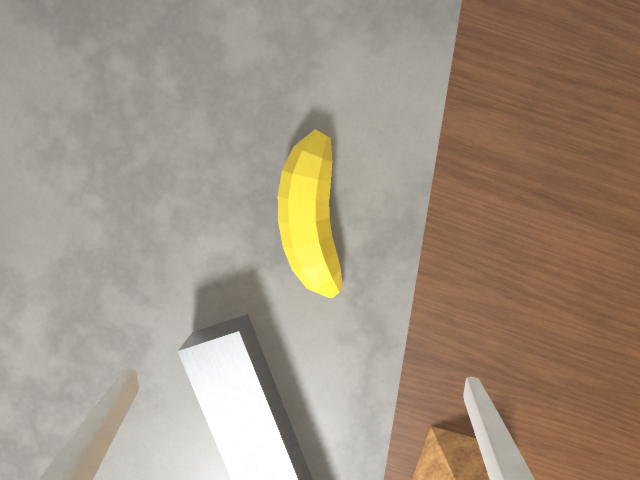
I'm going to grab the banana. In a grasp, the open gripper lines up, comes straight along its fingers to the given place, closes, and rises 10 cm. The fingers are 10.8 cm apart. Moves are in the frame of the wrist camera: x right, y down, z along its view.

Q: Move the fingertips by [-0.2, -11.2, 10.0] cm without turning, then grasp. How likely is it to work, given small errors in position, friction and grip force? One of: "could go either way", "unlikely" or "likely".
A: unlikely

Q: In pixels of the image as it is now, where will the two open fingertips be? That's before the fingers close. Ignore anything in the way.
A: [202, 117] and [404, 119]

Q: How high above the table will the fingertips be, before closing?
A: 1.9 cm

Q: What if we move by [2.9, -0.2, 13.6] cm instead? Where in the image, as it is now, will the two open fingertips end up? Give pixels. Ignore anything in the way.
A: [268, 312] and [445, 315]

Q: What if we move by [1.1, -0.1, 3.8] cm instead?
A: [198, 350] and [464, 357]
